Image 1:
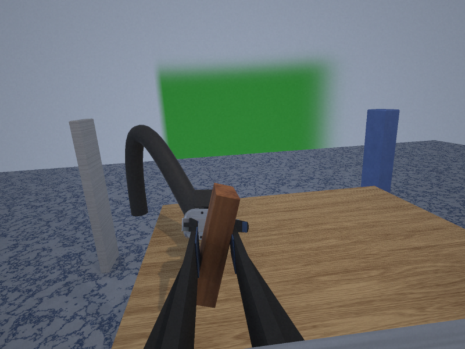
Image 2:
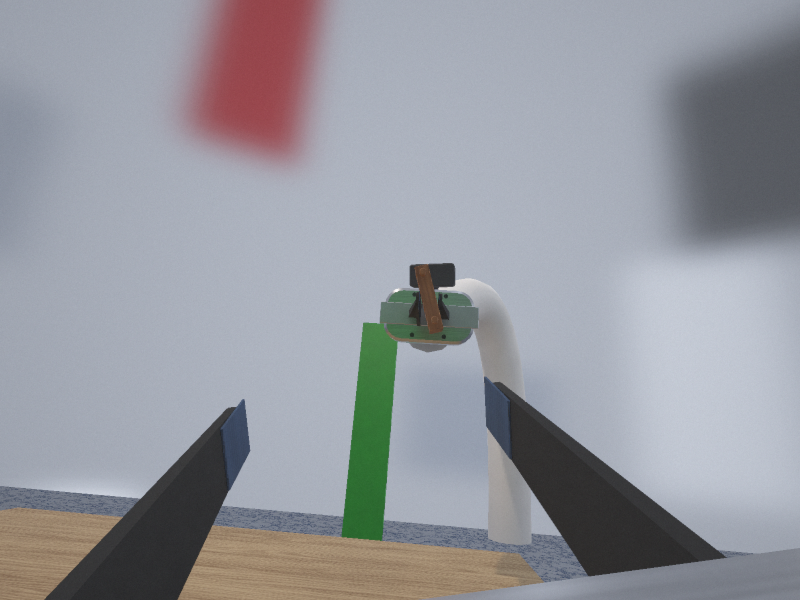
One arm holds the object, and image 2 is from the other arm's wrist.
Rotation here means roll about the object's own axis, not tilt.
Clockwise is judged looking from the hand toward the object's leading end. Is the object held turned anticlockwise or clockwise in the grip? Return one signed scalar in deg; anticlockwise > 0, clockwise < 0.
-17
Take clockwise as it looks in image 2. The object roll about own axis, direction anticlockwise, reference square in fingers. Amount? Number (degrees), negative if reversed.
+17
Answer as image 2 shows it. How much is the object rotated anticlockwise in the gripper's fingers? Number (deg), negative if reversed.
+17
